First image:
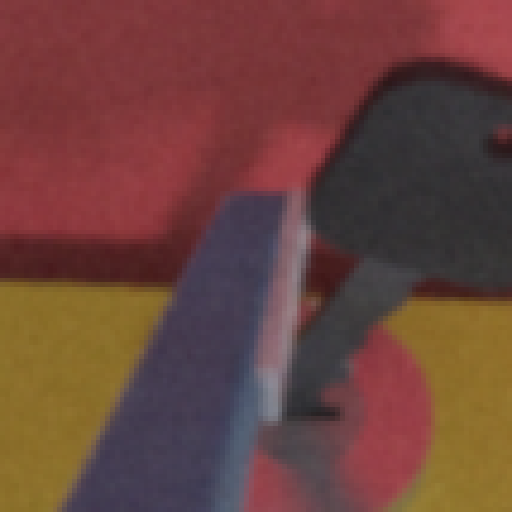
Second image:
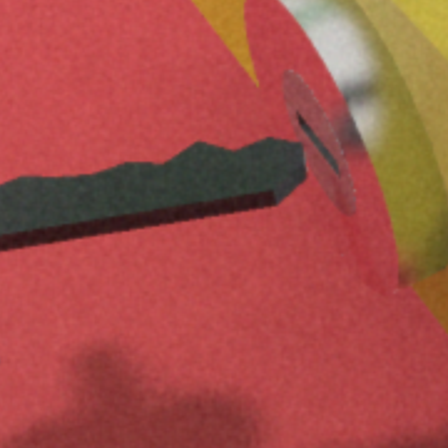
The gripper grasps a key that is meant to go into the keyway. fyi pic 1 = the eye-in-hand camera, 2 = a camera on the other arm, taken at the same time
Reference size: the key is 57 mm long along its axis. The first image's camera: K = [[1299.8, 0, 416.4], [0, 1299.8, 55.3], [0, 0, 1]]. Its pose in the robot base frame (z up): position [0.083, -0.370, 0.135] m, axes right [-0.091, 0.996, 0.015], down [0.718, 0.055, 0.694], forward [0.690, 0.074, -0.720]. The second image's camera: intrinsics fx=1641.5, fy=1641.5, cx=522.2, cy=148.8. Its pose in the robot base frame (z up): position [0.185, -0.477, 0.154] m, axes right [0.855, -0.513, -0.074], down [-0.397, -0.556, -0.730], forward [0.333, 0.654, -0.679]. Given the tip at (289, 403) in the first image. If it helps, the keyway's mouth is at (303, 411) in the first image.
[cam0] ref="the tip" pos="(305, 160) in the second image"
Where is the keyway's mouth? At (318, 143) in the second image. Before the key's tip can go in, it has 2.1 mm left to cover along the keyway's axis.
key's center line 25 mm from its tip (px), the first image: (379, 290)
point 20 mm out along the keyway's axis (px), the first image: (309, 311)
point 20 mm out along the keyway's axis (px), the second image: (112, 234)
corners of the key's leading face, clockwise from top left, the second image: (302, 142), (305, 158), (308, 177), (304, 161)
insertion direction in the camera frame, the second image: [0.86, -0.40, 0.33]
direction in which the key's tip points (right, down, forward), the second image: [0.98, -0.16, 0.09]
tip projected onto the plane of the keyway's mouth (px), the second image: (326, 150)
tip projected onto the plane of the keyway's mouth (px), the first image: (288, 413)
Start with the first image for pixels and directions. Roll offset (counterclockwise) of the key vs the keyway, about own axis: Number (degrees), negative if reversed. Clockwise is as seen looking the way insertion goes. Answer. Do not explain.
0
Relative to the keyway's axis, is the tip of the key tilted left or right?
left
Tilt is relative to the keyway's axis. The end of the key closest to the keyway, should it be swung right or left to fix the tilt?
It should be swung right.
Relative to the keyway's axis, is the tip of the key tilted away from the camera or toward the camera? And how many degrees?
1° away
